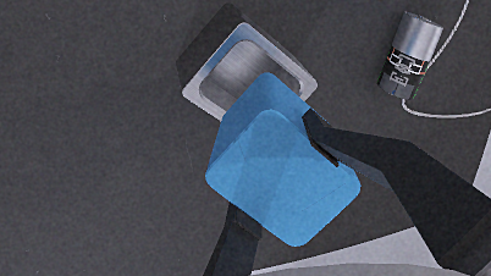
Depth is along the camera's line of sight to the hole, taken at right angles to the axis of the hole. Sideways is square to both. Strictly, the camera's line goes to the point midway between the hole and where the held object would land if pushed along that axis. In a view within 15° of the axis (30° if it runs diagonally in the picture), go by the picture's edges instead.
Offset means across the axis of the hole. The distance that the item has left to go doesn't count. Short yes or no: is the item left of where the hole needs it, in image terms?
No
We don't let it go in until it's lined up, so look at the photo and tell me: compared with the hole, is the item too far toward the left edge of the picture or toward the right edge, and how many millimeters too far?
Toward the right edge, 1.5 mm
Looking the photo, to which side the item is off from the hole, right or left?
Right
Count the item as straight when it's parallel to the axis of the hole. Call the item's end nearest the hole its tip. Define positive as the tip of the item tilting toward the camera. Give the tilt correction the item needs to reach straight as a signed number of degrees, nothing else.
20
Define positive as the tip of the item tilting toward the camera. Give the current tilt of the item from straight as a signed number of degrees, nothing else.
-20
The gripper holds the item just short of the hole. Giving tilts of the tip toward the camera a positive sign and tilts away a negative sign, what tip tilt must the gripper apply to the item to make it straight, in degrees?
+20°
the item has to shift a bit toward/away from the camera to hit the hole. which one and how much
toward, 3.5 mm
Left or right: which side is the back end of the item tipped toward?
Left
